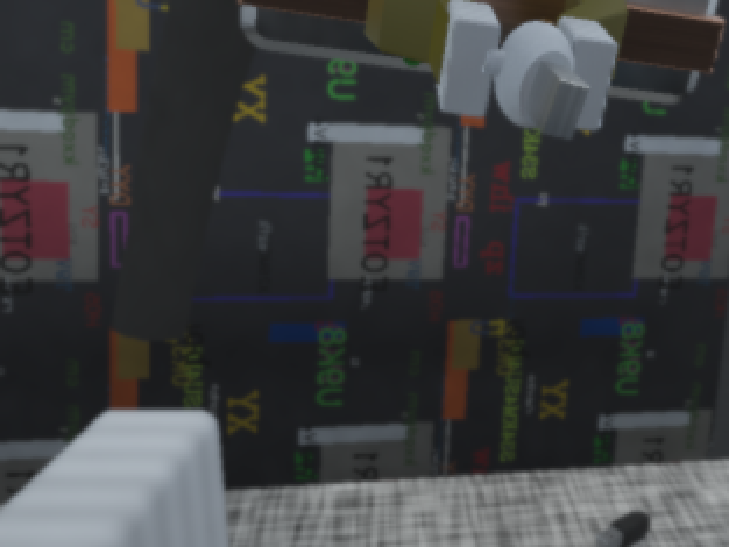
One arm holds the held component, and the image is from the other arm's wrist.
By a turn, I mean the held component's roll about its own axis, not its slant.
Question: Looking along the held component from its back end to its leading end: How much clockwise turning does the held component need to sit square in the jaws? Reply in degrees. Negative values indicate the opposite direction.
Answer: 9
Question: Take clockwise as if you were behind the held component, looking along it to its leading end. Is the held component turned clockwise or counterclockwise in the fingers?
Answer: Counterclockwise
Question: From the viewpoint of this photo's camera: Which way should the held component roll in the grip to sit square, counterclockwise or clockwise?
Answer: Counterclockwise
